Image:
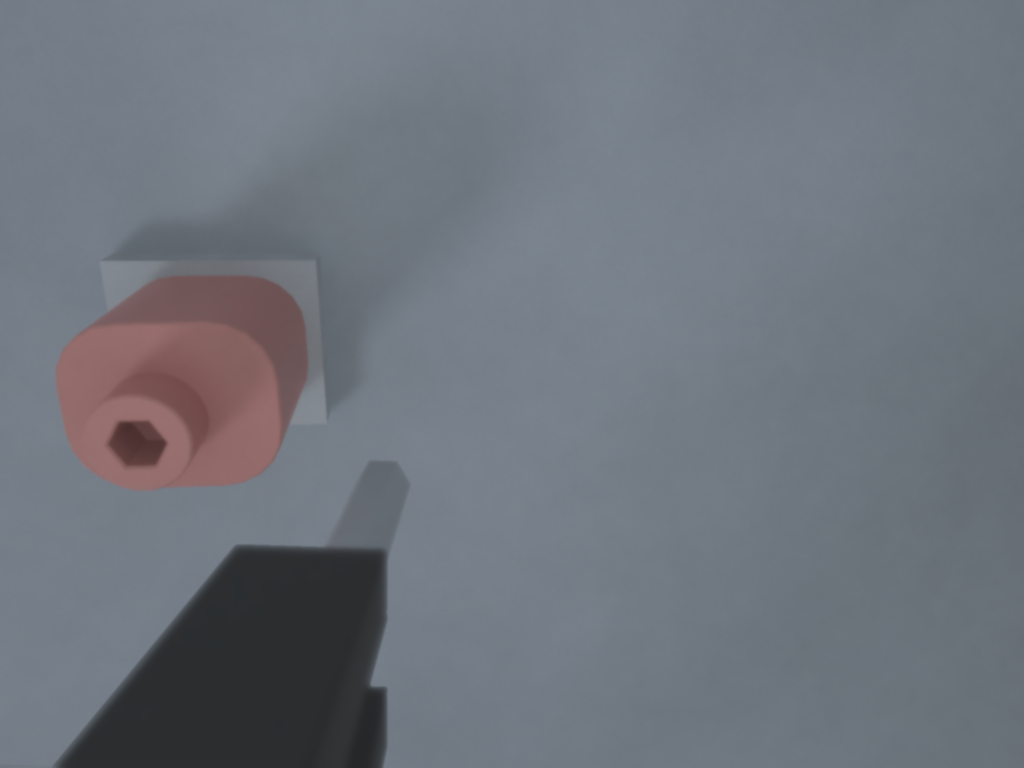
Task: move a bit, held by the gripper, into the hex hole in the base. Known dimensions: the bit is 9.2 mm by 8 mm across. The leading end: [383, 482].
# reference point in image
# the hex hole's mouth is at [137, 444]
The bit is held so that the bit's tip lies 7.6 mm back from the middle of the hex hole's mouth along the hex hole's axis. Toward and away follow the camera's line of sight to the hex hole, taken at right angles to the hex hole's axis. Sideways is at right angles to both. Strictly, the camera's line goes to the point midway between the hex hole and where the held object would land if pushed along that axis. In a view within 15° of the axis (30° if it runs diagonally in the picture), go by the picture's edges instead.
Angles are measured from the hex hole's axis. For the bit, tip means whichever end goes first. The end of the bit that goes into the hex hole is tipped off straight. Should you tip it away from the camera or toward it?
toward
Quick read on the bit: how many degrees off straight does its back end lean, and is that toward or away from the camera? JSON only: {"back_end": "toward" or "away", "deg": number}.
{"back_end": "toward", "deg": 3.9}
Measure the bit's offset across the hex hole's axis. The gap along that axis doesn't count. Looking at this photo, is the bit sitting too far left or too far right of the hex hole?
It's sitting too far right.
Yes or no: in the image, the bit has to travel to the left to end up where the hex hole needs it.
Yes
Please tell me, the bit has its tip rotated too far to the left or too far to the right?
Too far to the right.
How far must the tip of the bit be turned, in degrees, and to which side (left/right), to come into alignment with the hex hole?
7.9 degrees, left
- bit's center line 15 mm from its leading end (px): [369, 518]
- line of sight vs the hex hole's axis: 31.1°
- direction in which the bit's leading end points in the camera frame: [-0.01, -0.24, 0.97]
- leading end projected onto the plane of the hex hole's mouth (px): [385, 462]
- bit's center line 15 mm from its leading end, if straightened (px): [379, 528]
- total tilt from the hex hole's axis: 8.8°
